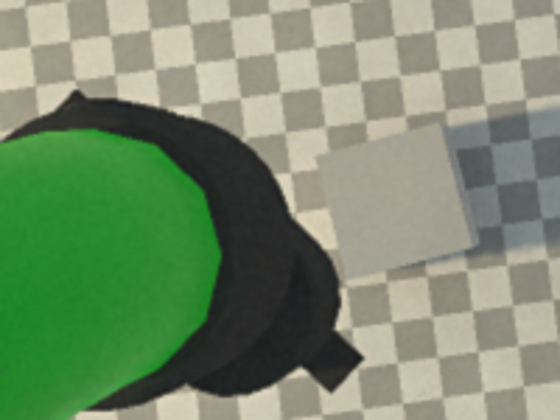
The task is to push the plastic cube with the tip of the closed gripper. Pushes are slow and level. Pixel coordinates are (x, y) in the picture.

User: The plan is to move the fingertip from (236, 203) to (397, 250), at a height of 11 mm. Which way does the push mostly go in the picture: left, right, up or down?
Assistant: right

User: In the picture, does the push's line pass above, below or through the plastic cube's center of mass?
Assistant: Below it

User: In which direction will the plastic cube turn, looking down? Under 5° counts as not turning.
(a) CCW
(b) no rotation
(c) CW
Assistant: a
